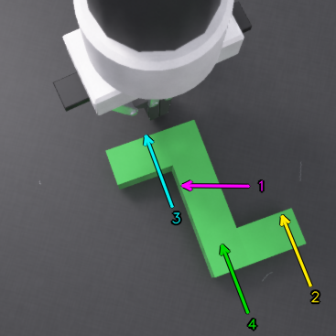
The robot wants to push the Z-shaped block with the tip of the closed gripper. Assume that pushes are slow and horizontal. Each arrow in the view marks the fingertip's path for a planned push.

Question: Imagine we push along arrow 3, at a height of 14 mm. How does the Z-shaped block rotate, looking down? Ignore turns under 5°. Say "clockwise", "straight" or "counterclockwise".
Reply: clockwise
